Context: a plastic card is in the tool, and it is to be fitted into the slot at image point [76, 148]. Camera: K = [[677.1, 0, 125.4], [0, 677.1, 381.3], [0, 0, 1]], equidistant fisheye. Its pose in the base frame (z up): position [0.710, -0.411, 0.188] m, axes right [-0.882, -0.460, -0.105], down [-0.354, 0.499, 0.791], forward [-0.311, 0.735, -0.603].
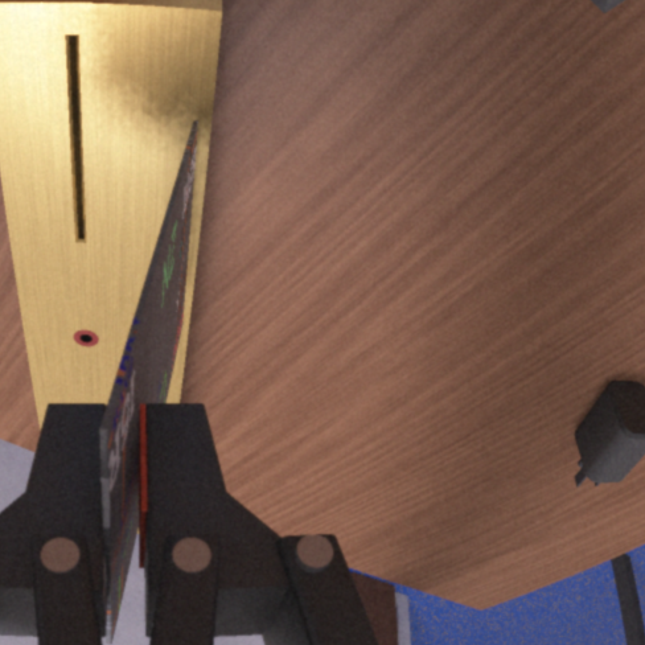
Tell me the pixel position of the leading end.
(188, 230)

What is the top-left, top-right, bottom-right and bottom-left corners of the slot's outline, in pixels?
(68, 40), (76, 40), (84, 238), (77, 238)

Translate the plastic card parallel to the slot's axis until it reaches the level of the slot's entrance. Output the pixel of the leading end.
(189, 210)

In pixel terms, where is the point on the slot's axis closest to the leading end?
(70, 167)

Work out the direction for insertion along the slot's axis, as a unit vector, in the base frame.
[0.00, 0.00, -1.00]

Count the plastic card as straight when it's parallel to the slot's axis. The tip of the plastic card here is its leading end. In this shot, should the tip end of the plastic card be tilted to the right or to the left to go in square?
It should be tilted to the left.

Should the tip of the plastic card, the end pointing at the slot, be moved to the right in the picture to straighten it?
No

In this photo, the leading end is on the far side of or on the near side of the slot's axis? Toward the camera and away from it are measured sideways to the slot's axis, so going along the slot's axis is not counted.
far side

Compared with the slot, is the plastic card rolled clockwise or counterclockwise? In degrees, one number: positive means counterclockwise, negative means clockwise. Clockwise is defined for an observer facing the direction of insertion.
+1

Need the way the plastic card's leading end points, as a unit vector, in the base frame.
[-0.15, 0.09, -0.98]

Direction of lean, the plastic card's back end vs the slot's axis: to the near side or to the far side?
near side

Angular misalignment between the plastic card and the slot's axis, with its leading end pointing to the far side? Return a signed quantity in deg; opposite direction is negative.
+8
